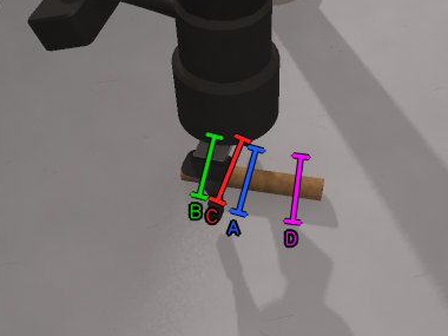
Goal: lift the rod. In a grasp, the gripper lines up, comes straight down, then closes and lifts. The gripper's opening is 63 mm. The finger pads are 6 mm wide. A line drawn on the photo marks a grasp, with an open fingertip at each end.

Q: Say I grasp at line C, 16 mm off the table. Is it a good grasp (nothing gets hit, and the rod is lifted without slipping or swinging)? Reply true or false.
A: false
